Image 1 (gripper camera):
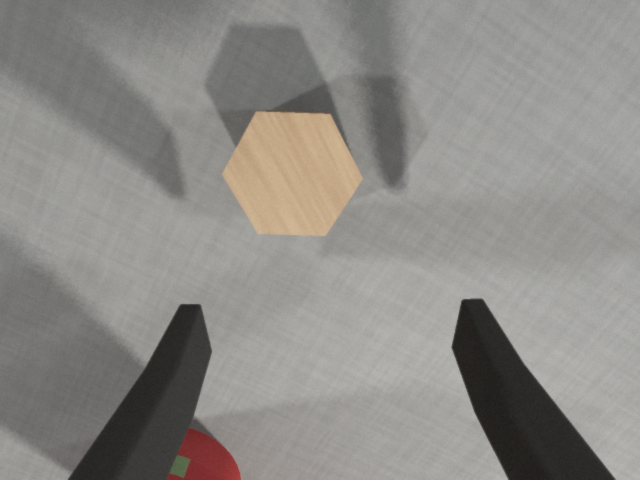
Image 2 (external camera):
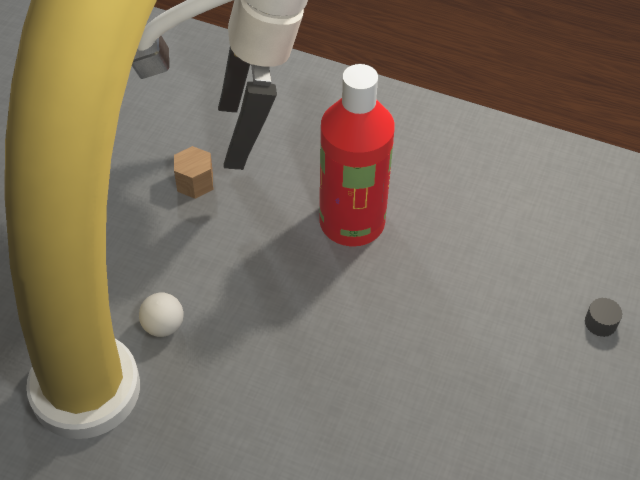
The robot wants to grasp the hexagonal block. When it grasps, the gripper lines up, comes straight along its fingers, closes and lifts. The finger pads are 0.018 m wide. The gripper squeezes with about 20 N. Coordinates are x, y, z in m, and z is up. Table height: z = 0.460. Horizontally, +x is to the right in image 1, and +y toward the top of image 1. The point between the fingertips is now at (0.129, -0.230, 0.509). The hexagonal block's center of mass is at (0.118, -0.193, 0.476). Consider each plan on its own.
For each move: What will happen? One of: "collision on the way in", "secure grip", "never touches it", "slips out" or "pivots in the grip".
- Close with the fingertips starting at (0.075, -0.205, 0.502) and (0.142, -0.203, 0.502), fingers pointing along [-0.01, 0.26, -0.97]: never touches it
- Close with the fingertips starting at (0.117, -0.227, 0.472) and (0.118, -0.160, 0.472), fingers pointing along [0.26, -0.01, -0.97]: secure grip
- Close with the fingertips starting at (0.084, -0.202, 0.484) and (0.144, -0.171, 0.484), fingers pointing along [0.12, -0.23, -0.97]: secure grip
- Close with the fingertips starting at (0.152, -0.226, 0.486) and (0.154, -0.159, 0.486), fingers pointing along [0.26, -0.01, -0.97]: never touches it
